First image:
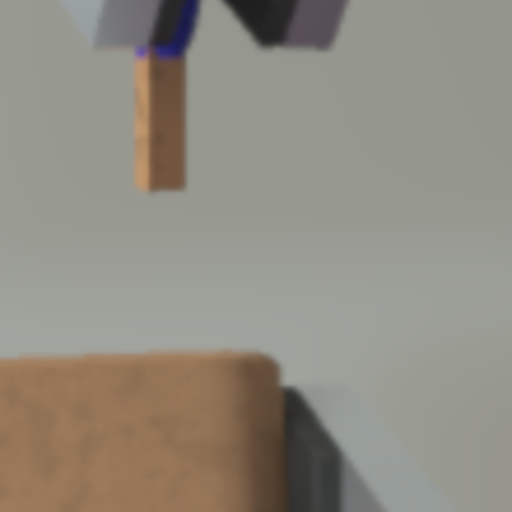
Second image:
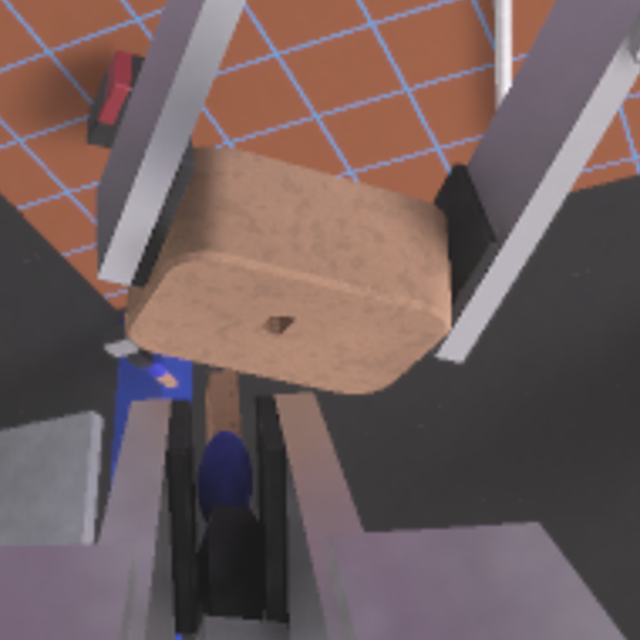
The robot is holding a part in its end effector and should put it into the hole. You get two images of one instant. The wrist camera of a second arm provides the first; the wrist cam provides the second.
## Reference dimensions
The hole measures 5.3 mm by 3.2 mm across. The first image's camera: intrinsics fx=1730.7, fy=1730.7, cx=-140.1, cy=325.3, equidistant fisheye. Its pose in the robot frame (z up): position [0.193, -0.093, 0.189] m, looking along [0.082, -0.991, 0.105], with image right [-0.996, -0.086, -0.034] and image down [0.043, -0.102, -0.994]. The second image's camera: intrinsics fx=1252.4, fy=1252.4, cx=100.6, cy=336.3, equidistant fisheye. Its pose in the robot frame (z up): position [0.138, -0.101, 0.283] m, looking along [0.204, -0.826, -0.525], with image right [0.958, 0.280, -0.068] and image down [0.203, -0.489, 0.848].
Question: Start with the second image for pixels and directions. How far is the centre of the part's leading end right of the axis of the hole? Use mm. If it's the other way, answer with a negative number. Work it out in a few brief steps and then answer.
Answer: Tip at x=220, y=383, hole at x=276, y=324
Gap along the axis ≈ 12.7 mm
Pushed straight in, it lands at x=225, y=287
Its miss has a component of 52.6 px left
Scale that way ≈ 8.19 px/mm
Offset = 52.6 / 8.19 = 6.4 mm
=> -6.4

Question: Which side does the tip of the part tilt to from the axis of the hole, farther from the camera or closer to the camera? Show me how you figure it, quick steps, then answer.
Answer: If it were straight, the part would be seen about 64° from end-on
It's seen about 45° from end-on
Its back end leans 64 - 45 = 19° closer to the camera, so its tip points farther from the camera
=> farther

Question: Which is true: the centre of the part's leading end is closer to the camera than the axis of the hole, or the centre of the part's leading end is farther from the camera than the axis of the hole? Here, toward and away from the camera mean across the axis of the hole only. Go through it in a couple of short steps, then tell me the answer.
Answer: The second image: tip at x=220, y=383, hole at x=276, y=324
The first image: tip at x=160, y=189, hole at x=42, y=378
Let g be the gap along the axis, d the offset away from the second image's camera, and s the offset to the right in the second image
s ≈ -6.4 mm
In the second image it looks 6.8 mm out along the axis: 0.87 g + 0.49 d + 0.01 s = 6.8
In the first image it looks 13.4 mm out along the axis: 0.99 g - 0.13 d + 0.05 s = 13.4
Solving: g = 12.7 mm, d = -8.6 mm
=> closer

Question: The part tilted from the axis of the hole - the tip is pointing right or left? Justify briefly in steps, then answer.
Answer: Tip at x=220, y=383
30 mm back along its center line: x=229, y=598
If it were straight, that would be at x=204, y=638
The difference has a component of 23.6 px right
At about 9.85 px/mm, that's 23.6 / 9.85 = 2.4 mm
Its back end leans asin(2.4 / 30) = 5° that way, so its tip points left
=> left
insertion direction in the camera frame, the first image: [0.02, 0.99, -0.17]
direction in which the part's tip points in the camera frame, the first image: [0.01, 0.99, 0.16]
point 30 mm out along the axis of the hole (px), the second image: x=268, y=553
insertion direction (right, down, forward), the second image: [0.09, -0.88, 0.47]
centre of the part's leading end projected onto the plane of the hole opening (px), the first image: x=170, y=362

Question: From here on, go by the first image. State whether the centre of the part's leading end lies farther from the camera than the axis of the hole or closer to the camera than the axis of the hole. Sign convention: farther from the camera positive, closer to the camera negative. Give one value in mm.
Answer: -5.2

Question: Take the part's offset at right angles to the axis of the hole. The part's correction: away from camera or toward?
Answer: Away from the camera.

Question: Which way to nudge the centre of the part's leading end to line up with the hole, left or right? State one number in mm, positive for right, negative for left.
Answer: -9.4

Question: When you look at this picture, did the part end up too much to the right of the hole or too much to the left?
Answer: right
